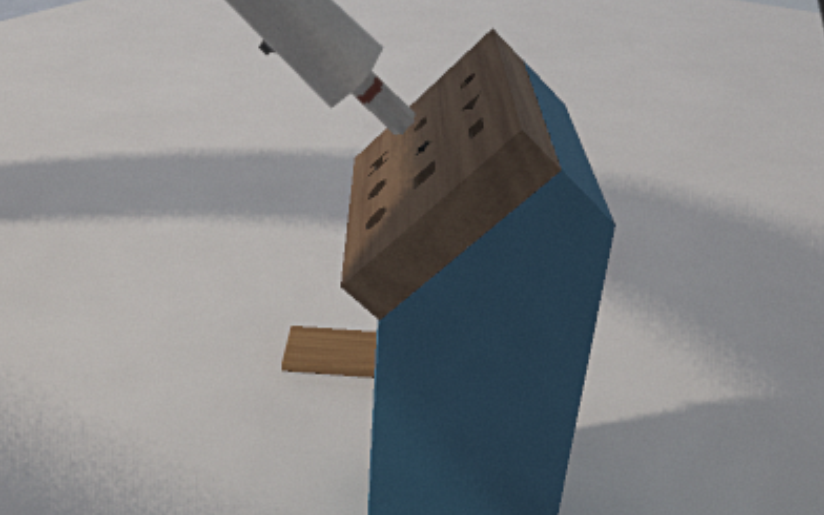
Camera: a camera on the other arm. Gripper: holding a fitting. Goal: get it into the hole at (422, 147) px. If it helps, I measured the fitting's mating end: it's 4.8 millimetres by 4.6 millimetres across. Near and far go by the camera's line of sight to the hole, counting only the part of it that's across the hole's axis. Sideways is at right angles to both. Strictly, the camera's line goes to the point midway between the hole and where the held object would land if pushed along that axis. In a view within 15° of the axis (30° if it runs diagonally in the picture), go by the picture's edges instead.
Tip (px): (406,126)
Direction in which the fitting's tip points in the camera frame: [0.72, 0.61, 0.33]
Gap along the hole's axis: 27.9 mm
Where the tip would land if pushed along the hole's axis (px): (518,234)
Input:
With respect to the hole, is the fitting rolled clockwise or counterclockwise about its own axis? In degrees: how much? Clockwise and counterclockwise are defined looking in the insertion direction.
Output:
Can't tell exactly from this view: probably between 31 degrees clockwise and 2 degrees counterclockwise. A closer look or another angle would help.
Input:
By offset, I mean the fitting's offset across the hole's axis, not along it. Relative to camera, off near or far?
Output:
Near
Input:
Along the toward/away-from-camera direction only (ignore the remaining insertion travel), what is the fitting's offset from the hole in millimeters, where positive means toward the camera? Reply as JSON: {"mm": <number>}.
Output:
{"mm": 78.8}
